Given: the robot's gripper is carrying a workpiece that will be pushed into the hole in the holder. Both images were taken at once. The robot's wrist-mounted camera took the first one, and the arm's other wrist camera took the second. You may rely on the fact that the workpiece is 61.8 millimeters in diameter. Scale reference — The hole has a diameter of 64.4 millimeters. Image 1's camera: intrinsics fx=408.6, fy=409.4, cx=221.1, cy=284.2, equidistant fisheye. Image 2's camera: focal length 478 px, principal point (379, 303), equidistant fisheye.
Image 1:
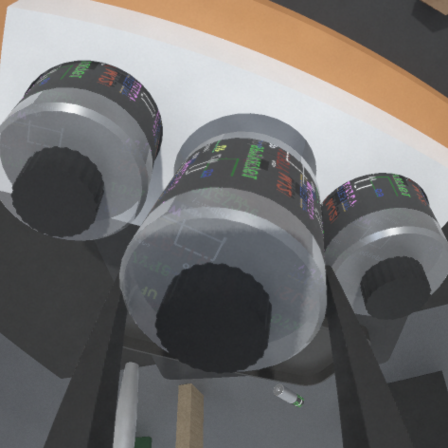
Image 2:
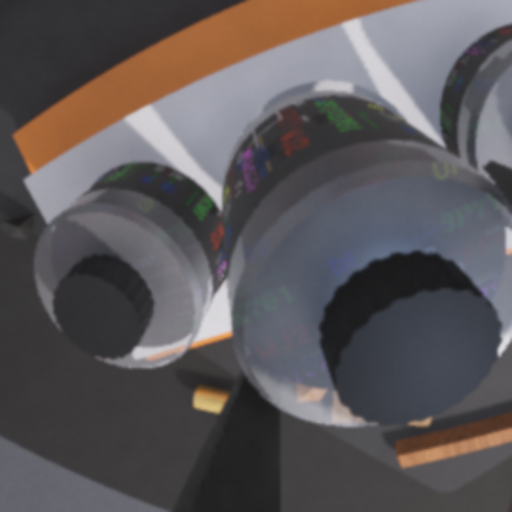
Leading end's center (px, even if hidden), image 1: (246, 200)
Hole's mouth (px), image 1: (245, 176)
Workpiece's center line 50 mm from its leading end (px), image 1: (228, 269)
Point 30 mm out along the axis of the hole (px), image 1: (249, 221)
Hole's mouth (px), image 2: (327, 176)
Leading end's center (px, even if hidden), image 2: (323, 188)
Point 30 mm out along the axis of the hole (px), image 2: (322, 209)
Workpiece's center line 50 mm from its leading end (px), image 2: (371, 273)
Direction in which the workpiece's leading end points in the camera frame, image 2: [-0.31, -0.56, 0.77]
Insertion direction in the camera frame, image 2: [-0.04, -0.55, 0.83]
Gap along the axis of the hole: 15.4 mm
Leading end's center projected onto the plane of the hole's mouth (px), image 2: (326, 173)
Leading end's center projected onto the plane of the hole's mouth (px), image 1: (244, 178)
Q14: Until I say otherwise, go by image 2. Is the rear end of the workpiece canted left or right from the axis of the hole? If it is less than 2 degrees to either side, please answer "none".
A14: Right
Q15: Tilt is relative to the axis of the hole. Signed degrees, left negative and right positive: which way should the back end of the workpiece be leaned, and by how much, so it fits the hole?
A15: -16°
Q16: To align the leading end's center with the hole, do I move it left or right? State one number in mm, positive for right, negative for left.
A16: 0.7
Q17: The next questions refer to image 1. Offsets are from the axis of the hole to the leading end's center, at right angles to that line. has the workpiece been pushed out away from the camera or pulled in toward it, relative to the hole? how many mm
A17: pushed out away from the camera, 1.0 mm
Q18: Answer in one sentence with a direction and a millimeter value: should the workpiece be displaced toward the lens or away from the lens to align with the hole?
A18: It should be displaced 1.0 mm toward the lens.
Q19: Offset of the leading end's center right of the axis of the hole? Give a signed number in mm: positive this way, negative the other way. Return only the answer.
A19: -0.3
